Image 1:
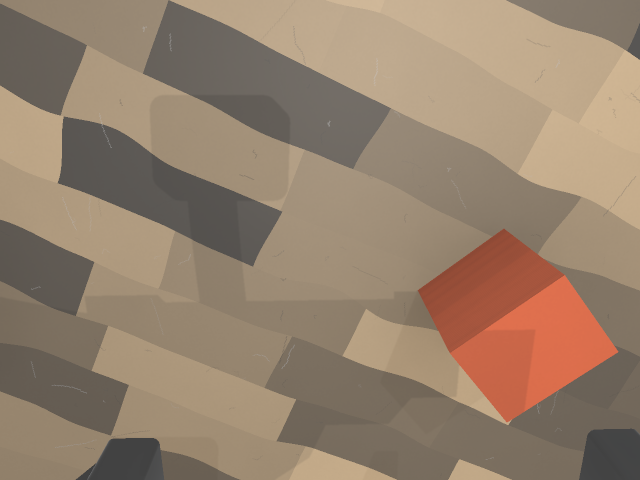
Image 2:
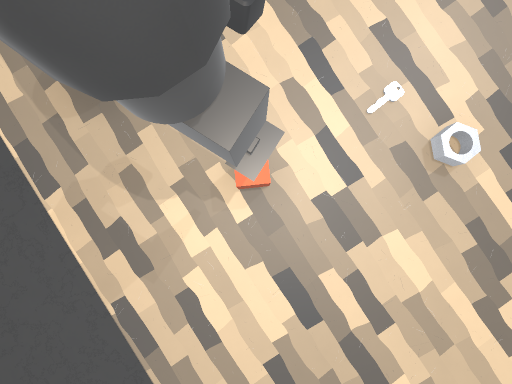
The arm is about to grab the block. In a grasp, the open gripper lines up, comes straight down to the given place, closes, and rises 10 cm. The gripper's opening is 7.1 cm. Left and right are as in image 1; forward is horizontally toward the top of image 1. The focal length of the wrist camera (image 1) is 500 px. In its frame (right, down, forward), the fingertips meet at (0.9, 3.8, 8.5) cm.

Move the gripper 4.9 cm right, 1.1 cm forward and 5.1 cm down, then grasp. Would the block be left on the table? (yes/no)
yes

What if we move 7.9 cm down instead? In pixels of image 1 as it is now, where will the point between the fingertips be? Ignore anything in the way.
(343, 283)
